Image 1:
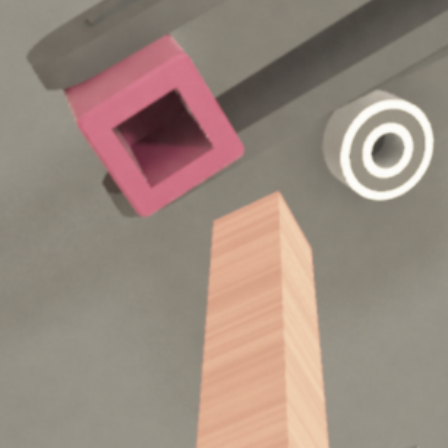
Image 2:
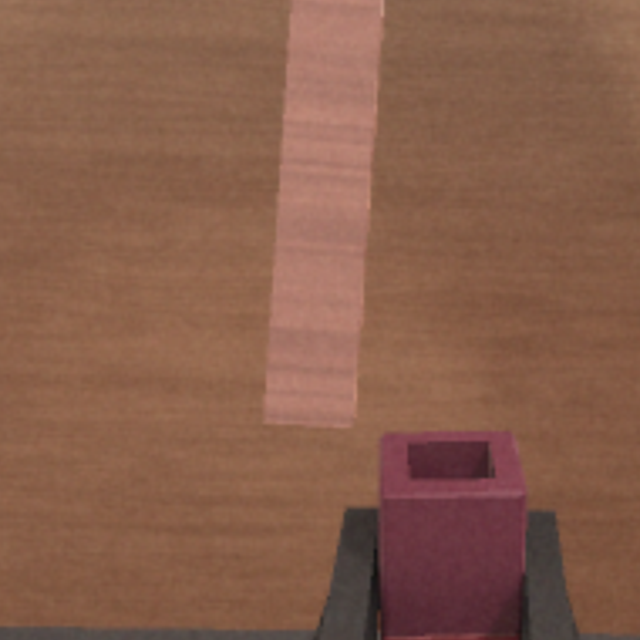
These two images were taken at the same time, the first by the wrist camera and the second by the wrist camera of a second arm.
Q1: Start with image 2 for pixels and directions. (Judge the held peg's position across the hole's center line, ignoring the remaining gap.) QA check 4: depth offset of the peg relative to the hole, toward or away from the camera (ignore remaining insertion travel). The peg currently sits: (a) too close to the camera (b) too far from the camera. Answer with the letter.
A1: a
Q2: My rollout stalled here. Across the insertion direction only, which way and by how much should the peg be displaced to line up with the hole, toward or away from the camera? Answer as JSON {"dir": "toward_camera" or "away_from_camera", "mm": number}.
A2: {"dir": "away_from_camera", "mm": 3}
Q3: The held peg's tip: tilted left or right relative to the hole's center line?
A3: left
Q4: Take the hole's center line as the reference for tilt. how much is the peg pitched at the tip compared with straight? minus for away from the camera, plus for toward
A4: +15°
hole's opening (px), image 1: (163, 138)
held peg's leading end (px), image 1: (262, 235)
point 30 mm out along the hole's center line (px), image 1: (234, 254)
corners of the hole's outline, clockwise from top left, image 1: (110, 129), (176, 86), (214, 147), (151, 188)
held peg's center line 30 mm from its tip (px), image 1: (264, 403)
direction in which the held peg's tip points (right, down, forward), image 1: [-0.01, -0.46, 0.89]
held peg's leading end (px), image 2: (311, 418)
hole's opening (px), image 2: (450, 460)
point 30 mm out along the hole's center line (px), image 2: (455, 153)
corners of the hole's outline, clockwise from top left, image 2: (407, 442), (489, 441), (496, 478), (409, 480)
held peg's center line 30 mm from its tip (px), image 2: (333, 86)
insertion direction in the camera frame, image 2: [-0.03, 0.95, 0.33]
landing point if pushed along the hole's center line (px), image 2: (312, 478)
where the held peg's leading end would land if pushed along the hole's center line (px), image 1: (247, 213)
